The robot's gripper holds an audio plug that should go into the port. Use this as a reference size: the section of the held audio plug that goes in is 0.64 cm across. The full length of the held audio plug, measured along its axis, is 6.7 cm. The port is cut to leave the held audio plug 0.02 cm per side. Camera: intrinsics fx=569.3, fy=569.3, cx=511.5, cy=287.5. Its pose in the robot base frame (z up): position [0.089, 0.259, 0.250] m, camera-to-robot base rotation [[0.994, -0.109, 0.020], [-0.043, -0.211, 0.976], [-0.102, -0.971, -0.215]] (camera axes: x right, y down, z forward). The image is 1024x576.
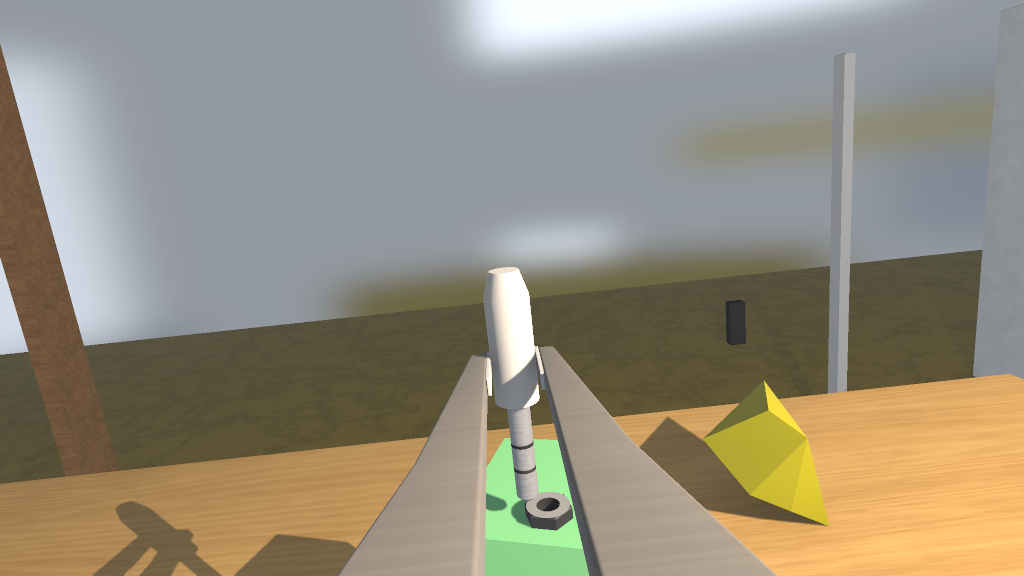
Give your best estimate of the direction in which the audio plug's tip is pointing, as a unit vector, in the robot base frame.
[0.00, 0.00, -1.00]
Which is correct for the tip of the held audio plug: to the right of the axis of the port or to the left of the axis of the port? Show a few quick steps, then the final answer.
Tip at x=528, y=496, port at x=548, y=504
Gap along the axis ≈ 3.3 mm
Pushed straight in, it lands at x=529, y=506
Its miss has a component of 18.9 px left
Scale that way ≈ 3.46 px/mm
Offset = 18.9 / 3.46 = 5.5 mm
Final answer: left
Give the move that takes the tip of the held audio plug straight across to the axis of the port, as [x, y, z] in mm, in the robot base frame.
[5.5, -0.1, 0.0]
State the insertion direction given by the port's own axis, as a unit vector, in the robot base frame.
[0.00, 0.00, -1.00]
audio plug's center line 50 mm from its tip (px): x=509, y=330
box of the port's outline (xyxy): [536, 497, 559, 511]
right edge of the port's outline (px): x=559, y=503
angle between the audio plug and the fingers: 90°
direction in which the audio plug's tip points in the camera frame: [0.10, 0.97, 0.22]
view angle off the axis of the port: 57°
